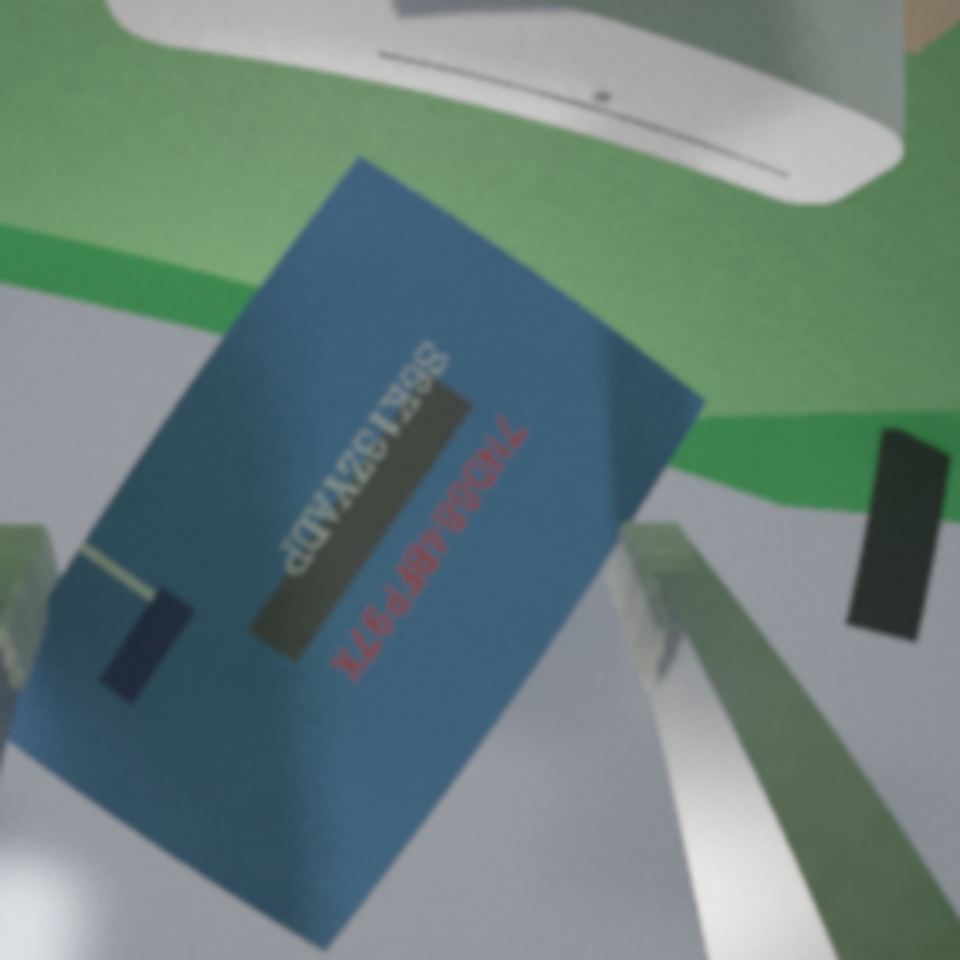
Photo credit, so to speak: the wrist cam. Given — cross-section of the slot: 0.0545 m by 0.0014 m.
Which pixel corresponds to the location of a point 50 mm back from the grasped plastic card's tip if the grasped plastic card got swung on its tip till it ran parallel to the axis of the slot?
(451, 666)
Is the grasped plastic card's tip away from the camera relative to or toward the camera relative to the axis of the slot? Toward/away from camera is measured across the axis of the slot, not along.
away
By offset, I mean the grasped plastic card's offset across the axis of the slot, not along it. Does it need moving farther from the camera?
No.
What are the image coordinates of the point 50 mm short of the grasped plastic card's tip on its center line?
(308, 606)
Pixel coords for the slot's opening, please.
(594, 108)
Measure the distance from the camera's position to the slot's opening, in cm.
11.7 cm
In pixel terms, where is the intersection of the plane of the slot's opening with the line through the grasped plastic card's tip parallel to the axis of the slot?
(565, 127)
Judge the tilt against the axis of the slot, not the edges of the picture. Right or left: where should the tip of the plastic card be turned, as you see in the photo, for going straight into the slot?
left
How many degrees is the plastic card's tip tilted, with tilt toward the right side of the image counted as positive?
21.2°
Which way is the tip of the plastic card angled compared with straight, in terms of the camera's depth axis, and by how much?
Away from the camera, 5.5°
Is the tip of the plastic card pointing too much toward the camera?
No
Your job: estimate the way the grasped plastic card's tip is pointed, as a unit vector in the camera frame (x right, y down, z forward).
[0.57, -0.82, -0.01]
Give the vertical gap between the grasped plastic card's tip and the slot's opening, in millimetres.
21.3 mm
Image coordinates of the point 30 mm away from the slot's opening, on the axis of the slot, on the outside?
(553, 330)
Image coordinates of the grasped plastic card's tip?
(537, 274)
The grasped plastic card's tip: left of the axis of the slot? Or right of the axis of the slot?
left
